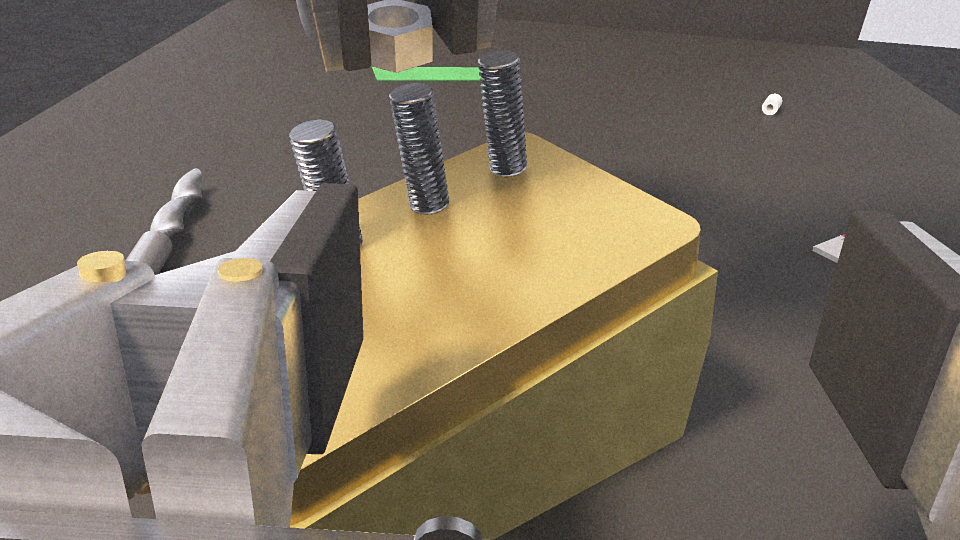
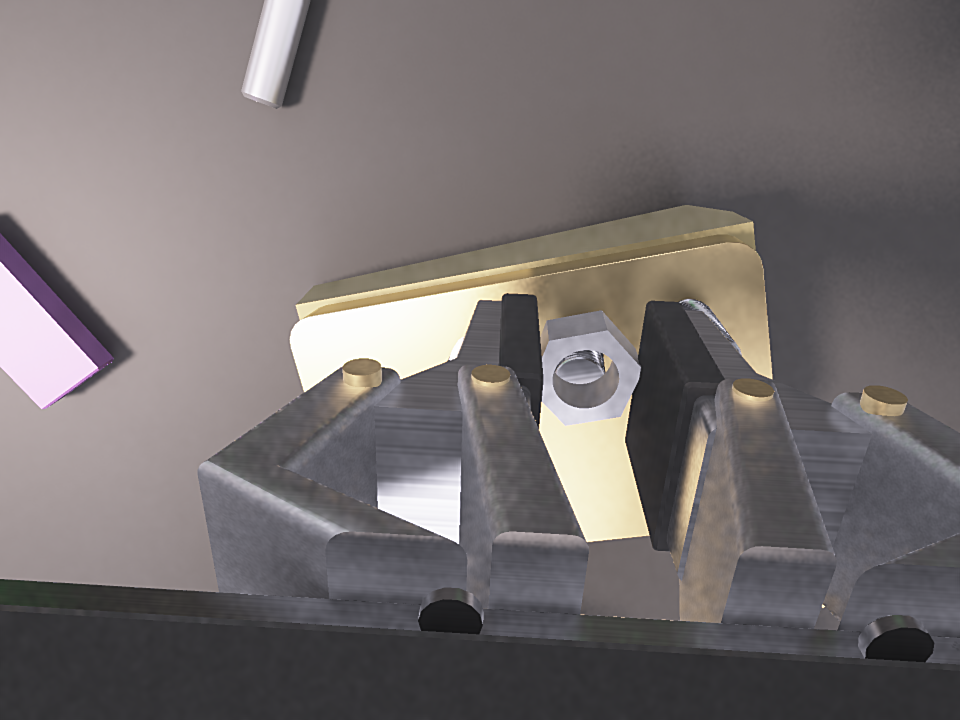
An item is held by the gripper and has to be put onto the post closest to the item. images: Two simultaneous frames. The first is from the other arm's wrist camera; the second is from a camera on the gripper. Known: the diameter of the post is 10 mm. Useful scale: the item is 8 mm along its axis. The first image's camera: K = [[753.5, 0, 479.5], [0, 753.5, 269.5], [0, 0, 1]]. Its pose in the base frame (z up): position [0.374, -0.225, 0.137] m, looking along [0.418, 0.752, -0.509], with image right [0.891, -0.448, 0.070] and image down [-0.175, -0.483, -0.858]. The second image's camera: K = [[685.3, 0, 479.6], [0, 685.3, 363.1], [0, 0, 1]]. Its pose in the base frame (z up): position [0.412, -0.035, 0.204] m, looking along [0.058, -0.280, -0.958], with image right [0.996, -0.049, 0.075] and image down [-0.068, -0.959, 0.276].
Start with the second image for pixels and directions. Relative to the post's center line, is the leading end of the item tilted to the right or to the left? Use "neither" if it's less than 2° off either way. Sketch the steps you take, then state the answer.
Leading end at (581, 356)
10 mm back along its center line: (586, 384)
If it were straight, that would be at (581, 375)
The difference has a component of 5.0 px to the right
At about 6.35 px/mm, that's 5.0 / 6.35 = 0.8 mm
Its tail end leans asin(0.8 / 10) = 5° that way, so its leading end points to the left
Final answer: left
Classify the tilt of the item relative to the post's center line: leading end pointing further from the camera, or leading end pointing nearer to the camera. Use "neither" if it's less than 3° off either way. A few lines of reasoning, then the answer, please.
If it were straight, the item would be seen about 18° from end-on
It's seen about 27° from end-on
Its tail end leans 27 - 18 = 9° further from the camera, so its leading end points nearer to the camera
Final answer: nearer
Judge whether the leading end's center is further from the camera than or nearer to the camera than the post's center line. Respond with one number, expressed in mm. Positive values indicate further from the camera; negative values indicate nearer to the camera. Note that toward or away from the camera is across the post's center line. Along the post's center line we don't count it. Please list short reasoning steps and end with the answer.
The second image: leading end at (581, 356), post at (579, 382)
The first image: leading end at (395, 53), post at (410, 91)
Let g be the gap along the axis, d the offset away from the second image's camera, and s the offset to the right in the second image
s ≈ 0.4 mm
In the second image it looks -4.4 mm out along the axis: 0.34 g + 0.94 d = -4.4
In the first image it looks 8.8 mm out along the axis: 0.92 g - 0.38 d + 0.13 s = 8.8
Solving: g = 6.6 mm, d = -7.1 mm
Final answer: -7.1
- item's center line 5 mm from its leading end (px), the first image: (394, 31)
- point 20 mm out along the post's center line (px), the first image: (395, 0)
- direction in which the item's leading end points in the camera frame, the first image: [-0.04, 0.73, 0.69]
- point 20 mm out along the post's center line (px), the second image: (579, 425)
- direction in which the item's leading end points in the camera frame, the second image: [0.04, -0.45, 0.89]
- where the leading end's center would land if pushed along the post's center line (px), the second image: (580, 345)
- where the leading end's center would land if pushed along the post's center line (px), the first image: (400, 80)
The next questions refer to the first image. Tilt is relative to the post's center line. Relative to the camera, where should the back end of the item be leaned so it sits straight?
Away from the camera
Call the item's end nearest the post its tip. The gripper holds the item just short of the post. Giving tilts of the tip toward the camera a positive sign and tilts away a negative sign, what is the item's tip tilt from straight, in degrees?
-7°
